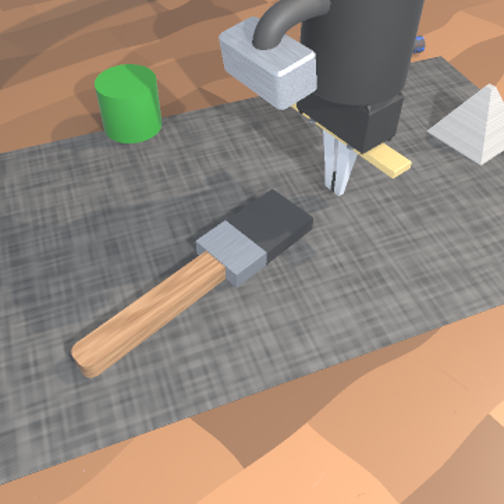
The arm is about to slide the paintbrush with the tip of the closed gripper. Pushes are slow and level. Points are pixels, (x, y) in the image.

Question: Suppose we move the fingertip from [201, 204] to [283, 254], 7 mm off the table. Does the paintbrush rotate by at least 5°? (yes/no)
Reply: yes

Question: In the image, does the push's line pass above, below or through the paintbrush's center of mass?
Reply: Above it

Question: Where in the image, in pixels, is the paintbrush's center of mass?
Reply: [214, 265]

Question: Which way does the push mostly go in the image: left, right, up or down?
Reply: right
